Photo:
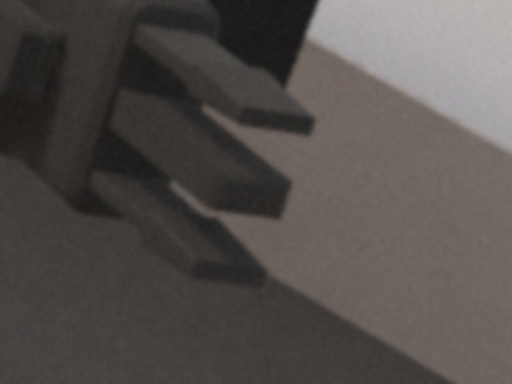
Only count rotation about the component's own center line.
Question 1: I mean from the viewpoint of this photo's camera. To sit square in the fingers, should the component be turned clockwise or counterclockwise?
clockwise
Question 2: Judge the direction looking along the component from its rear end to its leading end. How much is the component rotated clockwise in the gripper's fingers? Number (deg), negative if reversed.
5
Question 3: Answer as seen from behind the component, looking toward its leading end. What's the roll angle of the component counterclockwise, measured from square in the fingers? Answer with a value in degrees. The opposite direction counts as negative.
-5
